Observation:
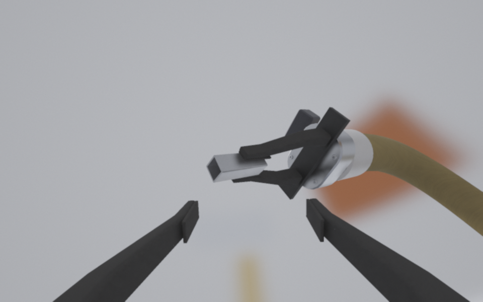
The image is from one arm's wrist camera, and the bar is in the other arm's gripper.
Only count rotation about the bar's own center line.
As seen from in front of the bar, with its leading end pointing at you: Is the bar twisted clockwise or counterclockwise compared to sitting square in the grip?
clockwise
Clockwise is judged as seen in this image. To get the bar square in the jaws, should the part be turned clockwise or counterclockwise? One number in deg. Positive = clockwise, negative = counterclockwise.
-14
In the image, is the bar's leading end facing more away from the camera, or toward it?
toward
